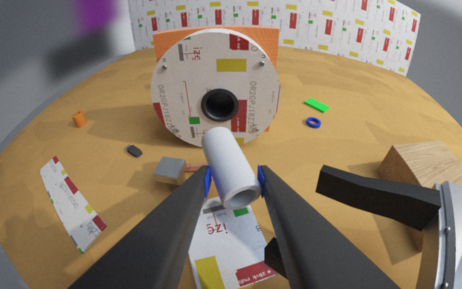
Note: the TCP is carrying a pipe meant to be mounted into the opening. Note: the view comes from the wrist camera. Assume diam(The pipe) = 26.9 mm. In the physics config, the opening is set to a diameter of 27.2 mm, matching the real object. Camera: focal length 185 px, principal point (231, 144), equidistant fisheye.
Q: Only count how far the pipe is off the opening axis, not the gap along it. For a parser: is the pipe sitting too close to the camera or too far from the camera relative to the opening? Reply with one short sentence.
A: It is too far from the camera.
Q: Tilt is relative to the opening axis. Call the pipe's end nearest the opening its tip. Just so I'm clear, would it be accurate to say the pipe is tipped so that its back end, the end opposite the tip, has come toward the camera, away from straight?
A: Yes
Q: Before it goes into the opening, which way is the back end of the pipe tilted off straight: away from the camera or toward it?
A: The back end is tilted 3.0° toward the camera.
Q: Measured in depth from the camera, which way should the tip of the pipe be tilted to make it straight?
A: Toward the camera
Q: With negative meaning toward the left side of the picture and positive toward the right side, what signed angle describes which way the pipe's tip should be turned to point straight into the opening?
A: +19.2°
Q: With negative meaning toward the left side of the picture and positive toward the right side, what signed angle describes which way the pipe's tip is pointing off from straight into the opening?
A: -19.2°
